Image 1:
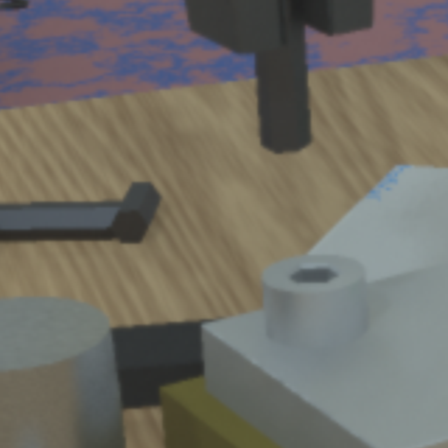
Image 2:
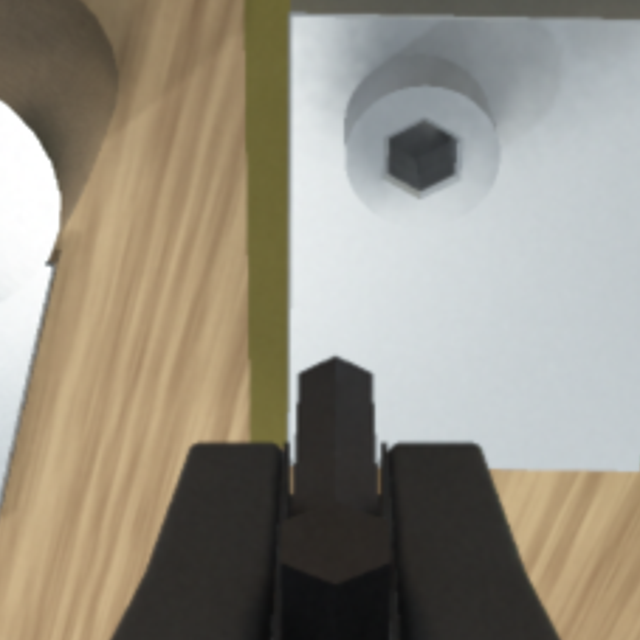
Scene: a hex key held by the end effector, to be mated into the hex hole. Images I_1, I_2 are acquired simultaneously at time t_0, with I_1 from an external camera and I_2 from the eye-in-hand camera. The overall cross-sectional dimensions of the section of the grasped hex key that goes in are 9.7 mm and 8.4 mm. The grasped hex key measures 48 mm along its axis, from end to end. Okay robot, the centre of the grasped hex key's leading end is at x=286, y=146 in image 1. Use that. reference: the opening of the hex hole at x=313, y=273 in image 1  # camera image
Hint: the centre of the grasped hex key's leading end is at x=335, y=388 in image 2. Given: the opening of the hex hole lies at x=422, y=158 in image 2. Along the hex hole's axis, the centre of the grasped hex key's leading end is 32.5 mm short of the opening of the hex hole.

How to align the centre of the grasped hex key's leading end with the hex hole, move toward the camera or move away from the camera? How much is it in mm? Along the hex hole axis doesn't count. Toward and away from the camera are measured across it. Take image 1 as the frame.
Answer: 17.7 mm away

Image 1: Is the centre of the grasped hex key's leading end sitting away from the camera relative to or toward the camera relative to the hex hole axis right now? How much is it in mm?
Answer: 17.7 mm toward
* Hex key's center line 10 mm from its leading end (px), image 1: x=283, y=95
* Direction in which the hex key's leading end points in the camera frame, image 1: [0.05, 0.94, 0.33]
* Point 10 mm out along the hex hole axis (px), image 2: x=427, y=191
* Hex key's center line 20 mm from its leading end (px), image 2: x=335, y=501
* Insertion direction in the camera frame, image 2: [0.00, -0.46, 0.89]
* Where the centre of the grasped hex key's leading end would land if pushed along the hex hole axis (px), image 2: x=335, y=253
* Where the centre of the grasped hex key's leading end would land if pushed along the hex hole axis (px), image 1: x=296, y=308

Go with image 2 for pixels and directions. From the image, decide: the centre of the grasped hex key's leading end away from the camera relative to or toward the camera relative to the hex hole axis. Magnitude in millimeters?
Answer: 13.1 mm away

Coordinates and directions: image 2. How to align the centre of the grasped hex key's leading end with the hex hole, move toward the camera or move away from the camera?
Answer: Toward
